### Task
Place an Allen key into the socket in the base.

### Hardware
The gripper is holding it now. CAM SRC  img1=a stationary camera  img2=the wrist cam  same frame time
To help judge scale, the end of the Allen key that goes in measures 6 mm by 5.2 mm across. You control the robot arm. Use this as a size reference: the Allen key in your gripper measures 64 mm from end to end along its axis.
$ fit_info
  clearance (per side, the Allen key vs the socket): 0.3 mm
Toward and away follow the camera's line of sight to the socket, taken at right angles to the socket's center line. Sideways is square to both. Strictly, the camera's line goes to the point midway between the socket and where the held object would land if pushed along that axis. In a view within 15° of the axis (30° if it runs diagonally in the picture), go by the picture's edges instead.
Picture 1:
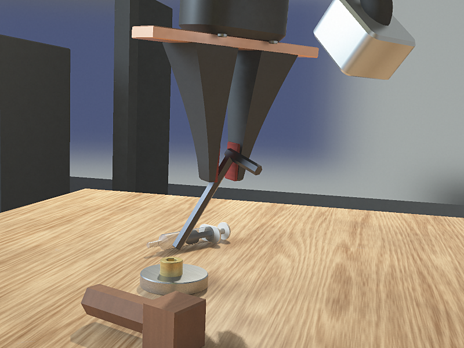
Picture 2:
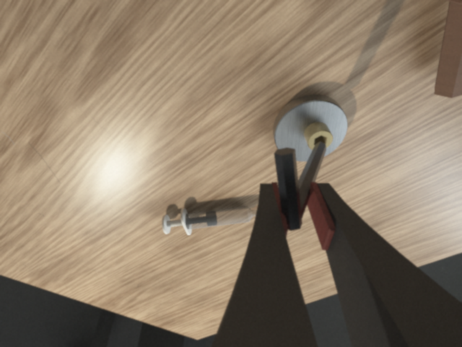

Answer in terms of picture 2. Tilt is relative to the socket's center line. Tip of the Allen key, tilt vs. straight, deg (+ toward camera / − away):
-25°
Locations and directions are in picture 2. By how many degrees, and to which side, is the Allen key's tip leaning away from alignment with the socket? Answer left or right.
15 degrees, right
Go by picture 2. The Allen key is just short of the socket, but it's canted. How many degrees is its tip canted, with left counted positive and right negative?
-15°
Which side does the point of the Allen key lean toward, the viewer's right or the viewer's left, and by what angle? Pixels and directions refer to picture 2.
The viewer's right, 15°
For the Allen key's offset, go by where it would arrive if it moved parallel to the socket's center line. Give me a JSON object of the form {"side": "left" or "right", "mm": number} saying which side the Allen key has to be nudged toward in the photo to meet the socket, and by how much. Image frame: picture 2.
{"side": "right", "mm": 1.1}
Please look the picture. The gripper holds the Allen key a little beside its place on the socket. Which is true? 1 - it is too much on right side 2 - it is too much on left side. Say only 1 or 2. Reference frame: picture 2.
2
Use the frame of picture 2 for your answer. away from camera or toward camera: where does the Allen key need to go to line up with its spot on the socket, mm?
away from camera, 2.3 mm
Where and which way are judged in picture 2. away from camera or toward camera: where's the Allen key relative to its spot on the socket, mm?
toward camera, 2.3 mm
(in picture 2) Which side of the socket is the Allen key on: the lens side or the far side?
the lens side
